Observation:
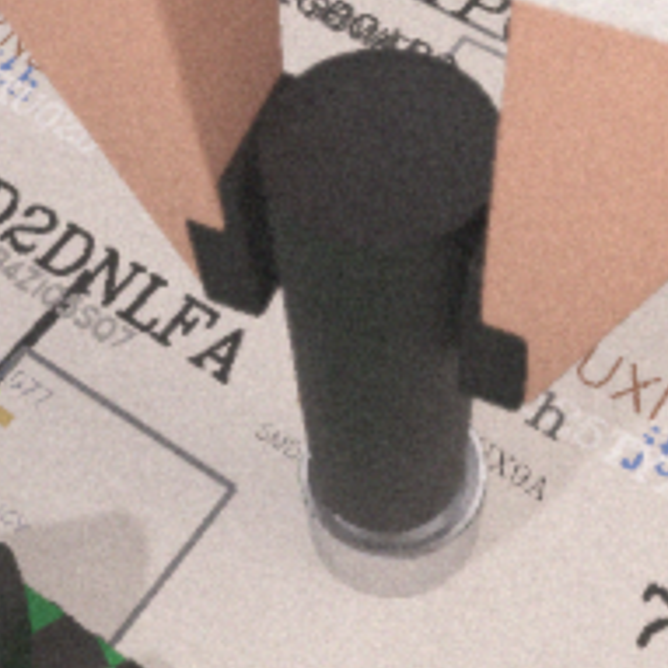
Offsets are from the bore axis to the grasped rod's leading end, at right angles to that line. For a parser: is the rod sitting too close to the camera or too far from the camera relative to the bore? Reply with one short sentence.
It is too close to the camera.

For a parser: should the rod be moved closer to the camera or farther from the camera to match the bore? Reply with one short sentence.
It should be moved farther from the camera.

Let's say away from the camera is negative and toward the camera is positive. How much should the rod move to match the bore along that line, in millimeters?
-2 mm
